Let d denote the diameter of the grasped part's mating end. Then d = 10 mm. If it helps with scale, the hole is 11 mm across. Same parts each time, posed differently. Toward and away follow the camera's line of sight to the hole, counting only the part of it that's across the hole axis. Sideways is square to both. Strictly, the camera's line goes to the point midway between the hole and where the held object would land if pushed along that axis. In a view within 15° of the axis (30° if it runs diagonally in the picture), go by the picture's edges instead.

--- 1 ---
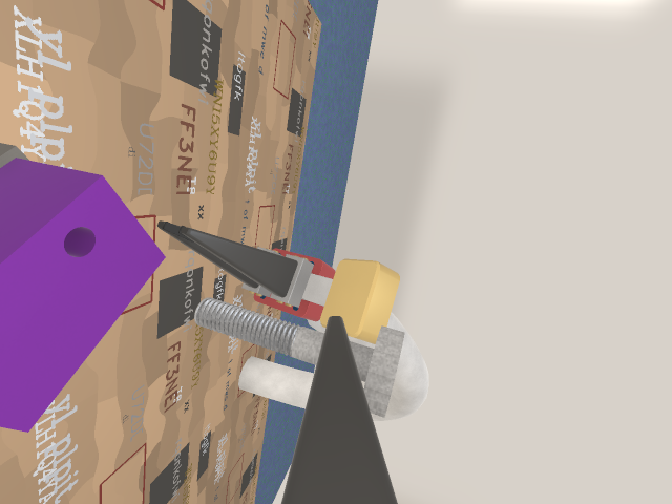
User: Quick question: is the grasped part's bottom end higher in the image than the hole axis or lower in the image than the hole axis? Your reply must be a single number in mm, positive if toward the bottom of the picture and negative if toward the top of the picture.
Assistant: 11.1
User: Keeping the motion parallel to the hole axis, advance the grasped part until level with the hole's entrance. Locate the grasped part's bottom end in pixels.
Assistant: [89, 277]

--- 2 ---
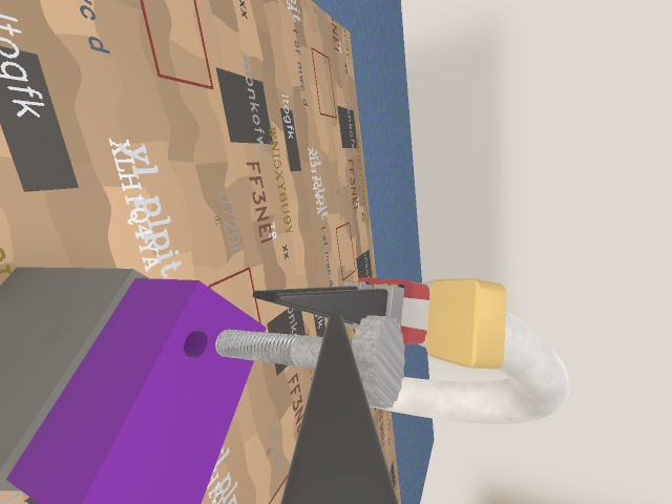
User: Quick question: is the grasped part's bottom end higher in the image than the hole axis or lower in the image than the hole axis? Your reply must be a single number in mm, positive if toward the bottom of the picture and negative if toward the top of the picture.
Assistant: -2.2
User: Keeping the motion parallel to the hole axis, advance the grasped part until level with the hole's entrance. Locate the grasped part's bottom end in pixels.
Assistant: [198, 338]

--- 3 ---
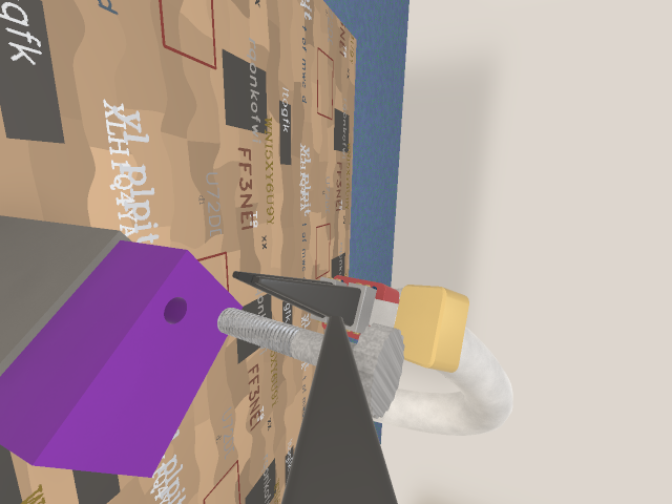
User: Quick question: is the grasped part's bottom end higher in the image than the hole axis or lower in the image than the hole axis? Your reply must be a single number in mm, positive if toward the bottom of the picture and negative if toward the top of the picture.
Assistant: -1.1
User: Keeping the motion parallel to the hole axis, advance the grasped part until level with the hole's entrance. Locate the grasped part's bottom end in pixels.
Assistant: [179, 308]

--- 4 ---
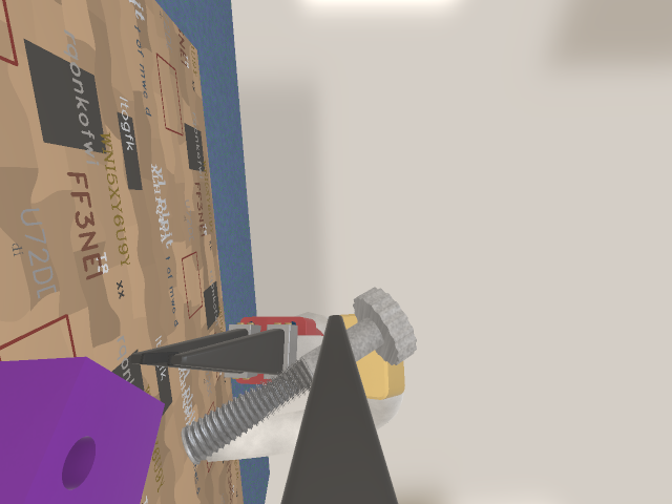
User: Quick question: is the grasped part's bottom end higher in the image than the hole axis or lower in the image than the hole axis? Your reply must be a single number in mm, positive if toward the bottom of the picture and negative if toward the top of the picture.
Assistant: -1.7
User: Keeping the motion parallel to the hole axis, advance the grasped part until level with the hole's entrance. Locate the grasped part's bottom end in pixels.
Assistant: [85, 453]

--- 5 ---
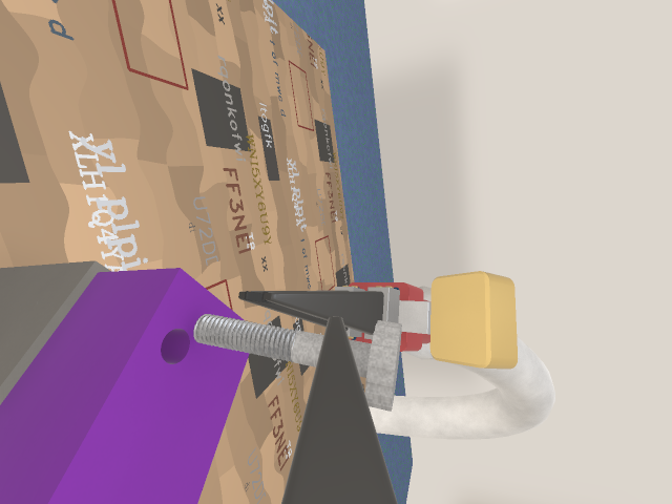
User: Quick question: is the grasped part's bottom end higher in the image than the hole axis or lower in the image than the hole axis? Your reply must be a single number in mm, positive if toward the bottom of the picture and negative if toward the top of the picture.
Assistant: -6.1
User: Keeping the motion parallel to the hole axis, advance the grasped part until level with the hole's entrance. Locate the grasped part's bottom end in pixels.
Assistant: [196, 327]

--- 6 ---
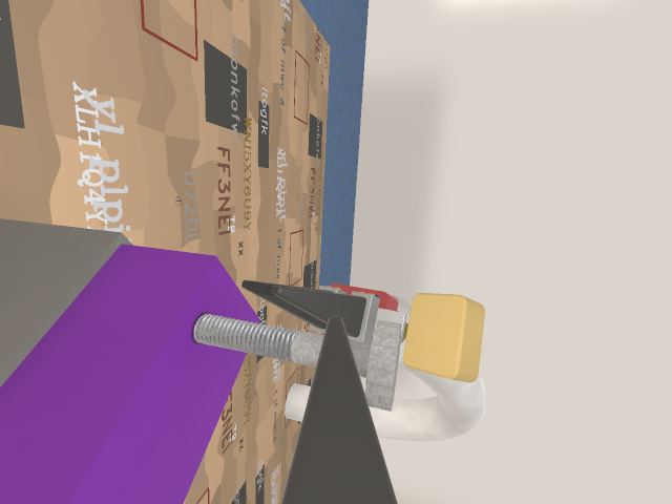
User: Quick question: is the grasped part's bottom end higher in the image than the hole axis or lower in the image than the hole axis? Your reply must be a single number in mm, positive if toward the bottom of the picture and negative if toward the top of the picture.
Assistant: 0.0
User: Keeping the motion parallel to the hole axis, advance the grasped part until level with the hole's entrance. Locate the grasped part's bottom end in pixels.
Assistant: [202, 327]
